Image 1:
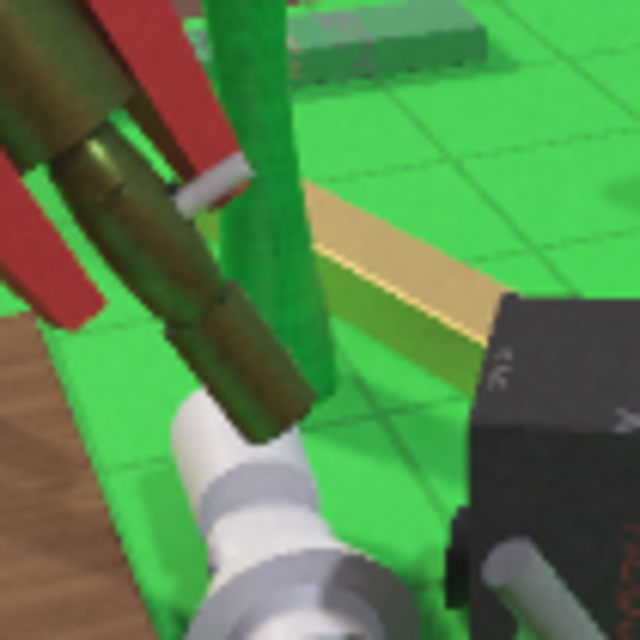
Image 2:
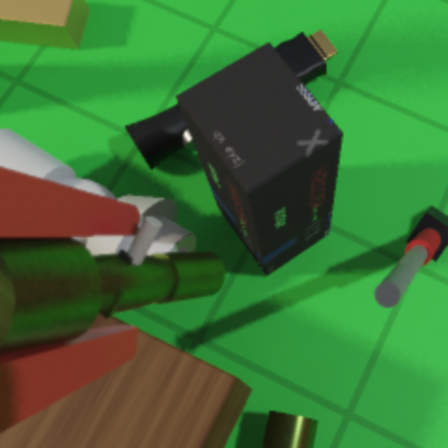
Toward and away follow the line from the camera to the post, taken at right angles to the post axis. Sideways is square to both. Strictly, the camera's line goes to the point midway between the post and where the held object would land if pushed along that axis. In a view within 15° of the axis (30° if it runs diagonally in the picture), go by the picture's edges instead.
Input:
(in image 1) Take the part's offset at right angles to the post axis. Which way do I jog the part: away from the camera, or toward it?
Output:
toward

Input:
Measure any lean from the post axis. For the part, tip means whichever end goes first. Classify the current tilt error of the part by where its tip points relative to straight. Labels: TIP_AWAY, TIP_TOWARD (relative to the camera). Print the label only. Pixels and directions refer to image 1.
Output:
TIP_TOWARD

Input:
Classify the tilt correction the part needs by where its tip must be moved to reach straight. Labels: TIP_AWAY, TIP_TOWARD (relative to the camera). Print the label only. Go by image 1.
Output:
TIP_AWAY

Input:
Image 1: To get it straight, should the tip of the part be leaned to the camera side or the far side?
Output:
Lean it 10° to the far side.

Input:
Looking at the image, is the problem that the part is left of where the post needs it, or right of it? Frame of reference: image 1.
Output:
It's left of it.

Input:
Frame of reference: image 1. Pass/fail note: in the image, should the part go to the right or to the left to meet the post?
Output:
To the right
